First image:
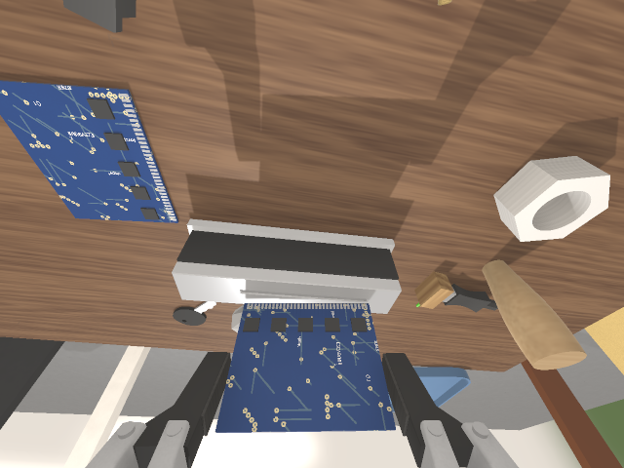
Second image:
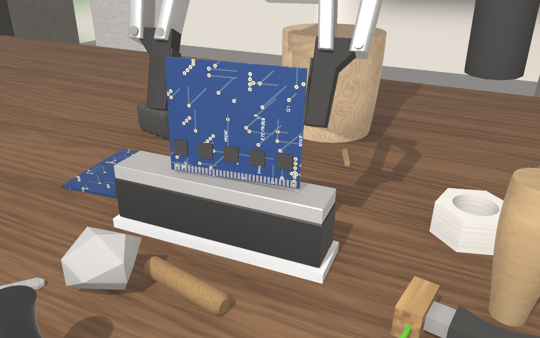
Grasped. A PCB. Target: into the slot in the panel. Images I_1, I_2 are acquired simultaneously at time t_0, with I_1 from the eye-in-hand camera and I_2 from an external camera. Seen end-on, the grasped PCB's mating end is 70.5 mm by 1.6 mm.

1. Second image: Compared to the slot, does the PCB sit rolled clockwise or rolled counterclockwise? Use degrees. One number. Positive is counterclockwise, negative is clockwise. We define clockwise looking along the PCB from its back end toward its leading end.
+6
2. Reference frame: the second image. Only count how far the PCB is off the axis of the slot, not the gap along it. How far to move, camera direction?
4 mm away from the camera.
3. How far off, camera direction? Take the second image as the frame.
4 mm too close to the camera.
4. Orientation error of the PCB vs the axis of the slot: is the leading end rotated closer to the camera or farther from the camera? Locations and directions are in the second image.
Closer
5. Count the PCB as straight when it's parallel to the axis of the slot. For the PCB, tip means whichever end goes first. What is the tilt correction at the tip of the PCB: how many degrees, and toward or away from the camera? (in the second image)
2° away from the camera
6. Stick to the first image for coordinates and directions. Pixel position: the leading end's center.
(307, 304)
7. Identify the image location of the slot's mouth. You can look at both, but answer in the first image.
(305, 296)
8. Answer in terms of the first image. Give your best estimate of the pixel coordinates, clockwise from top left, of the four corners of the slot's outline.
(242, 290), (366, 299), (365, 302), (242, 293)
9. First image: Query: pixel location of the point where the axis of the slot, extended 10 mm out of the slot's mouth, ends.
(305, 312)
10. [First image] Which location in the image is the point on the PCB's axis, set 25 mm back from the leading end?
(306, 346)
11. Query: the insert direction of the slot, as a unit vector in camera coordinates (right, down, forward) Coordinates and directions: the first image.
[-0.01, -0.69, 0.73]
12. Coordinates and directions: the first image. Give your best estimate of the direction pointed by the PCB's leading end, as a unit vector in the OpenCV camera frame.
[-0.02, -0.66, 0.75]
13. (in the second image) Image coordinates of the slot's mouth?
(234, 178)
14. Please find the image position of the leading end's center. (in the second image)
(233, 178)
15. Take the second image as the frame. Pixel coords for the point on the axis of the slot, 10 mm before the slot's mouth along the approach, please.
(234, 161)
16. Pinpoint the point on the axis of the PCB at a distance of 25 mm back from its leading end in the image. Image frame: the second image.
(233, 132)
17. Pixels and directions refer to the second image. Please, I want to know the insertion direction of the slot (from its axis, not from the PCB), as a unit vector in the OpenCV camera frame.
[-0.01, 0.91, 0.42]
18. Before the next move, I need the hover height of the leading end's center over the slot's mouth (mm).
2
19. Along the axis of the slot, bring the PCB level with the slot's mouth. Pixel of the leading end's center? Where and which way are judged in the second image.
(233, 182)
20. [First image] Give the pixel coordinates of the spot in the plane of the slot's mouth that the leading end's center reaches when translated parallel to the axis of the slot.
(307, 300)
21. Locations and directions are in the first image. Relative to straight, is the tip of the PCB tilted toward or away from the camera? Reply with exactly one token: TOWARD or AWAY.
AWAY
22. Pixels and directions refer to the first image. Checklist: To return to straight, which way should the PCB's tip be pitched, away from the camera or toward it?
The tip should be pitched 2° toward the camera.
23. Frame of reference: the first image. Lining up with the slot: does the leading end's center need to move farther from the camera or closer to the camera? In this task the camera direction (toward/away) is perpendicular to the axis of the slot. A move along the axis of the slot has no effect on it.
Closer
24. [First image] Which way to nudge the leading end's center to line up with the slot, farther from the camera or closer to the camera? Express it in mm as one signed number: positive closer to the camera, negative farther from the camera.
+4
